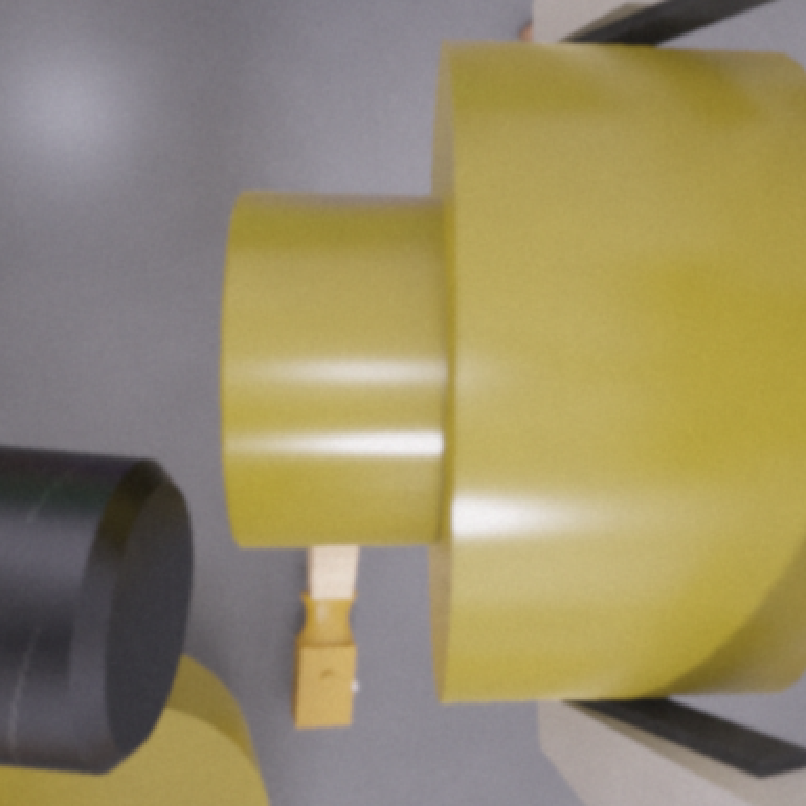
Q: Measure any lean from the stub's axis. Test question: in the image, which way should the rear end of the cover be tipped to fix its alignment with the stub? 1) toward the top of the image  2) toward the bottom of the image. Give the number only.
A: 2
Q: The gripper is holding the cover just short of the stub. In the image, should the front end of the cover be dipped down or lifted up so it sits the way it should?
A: up
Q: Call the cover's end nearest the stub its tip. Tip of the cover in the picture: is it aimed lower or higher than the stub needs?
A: lower
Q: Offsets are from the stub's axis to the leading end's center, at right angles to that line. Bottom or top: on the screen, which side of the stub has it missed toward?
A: top
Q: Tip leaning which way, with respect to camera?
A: Toward the camera.
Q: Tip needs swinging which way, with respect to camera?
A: Away from the camera.
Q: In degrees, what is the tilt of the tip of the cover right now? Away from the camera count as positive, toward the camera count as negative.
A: -7°
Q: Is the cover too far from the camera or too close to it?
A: Too far from the camera, by 8.5 mm.
